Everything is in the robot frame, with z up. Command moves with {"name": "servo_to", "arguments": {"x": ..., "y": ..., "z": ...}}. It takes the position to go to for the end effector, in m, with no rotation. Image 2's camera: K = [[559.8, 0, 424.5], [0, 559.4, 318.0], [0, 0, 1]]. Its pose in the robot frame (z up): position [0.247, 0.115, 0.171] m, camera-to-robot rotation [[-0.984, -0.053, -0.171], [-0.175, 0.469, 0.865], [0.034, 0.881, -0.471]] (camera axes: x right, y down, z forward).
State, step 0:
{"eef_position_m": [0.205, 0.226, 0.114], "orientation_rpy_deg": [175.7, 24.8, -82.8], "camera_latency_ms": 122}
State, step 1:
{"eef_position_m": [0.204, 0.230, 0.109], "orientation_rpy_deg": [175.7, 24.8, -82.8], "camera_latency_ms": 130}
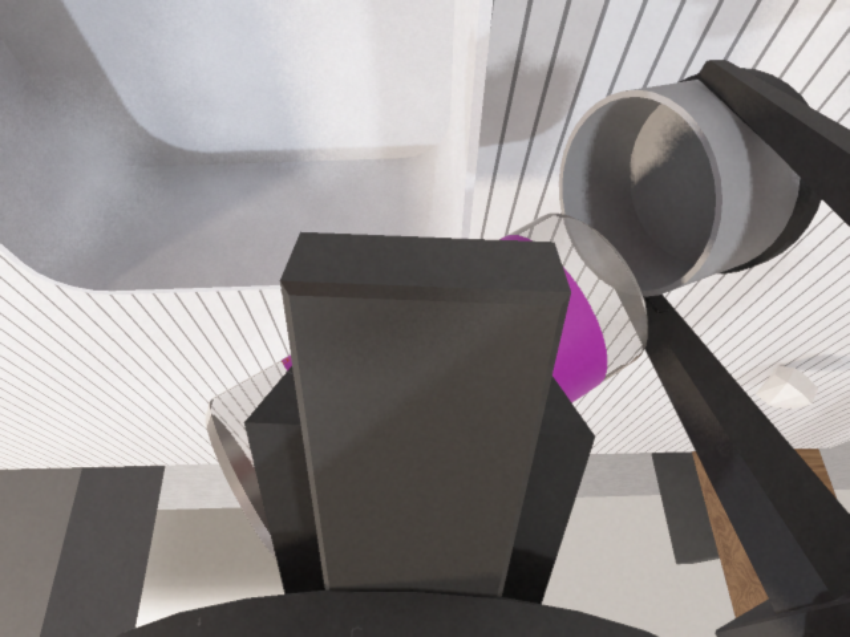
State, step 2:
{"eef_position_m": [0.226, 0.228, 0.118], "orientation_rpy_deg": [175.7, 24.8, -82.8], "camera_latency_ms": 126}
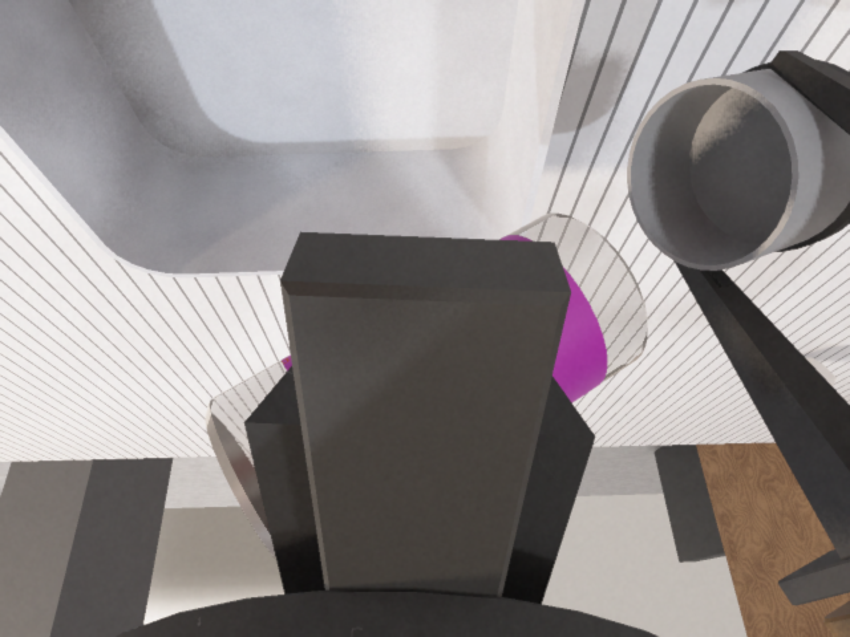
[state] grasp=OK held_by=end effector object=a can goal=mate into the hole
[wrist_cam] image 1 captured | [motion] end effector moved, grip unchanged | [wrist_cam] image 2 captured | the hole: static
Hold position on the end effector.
{"name": "servo_to", "arguments": {"x": 0.226, "y": 0.228, "z": 0.118}}

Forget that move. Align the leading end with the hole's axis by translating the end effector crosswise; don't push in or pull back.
{"name": "servo_to", "arguments": {"x": 0.229, "y": 0.211, "z": 0.109}}

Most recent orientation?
[175.7, 24.8, -82.8]

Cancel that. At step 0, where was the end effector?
[0.205, 0.226, 0.114]
